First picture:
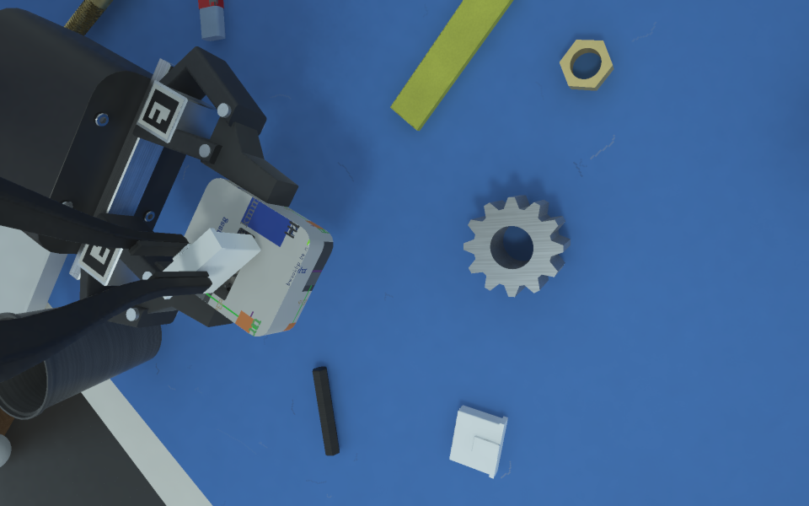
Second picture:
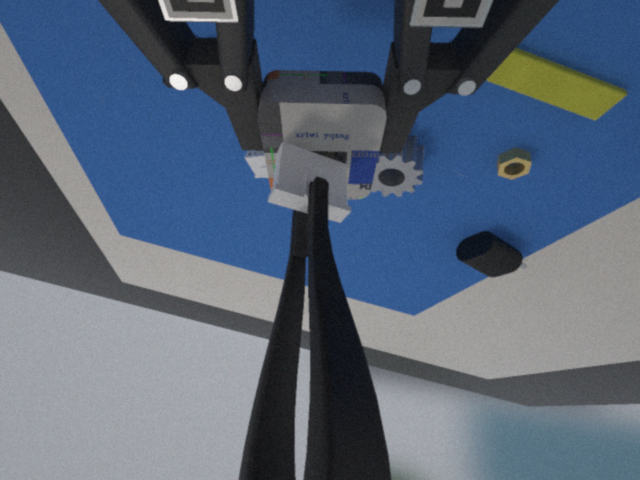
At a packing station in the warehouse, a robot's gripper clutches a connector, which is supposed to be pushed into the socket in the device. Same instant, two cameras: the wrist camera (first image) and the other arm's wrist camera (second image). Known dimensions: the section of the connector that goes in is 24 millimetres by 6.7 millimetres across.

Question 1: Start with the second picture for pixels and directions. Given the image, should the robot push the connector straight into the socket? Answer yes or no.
No. Turn the connector 25 degrees counterclockwise, as seen from its back end. Then push it straight in.
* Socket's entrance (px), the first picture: (232, 264)
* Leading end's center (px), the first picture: (231, 264)
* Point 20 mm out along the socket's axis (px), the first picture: (189, 264)
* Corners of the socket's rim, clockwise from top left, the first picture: (240, 226), (255, 236), (224, 301), (210, 290)
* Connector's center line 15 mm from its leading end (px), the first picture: (199, 264)
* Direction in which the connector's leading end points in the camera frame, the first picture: [0.34, 0.02, 0.94]
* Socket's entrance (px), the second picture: (312, 158)
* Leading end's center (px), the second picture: (312, 159)
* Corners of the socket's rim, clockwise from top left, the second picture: (276, 150), (347, 151), (346, 166), (278, 164)
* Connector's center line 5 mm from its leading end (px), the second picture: (311, 169)
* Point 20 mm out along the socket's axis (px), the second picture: (310, 204)
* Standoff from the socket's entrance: 0.4 mm
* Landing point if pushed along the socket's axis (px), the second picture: (312, 158)
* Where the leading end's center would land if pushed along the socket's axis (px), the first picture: (232, 264)
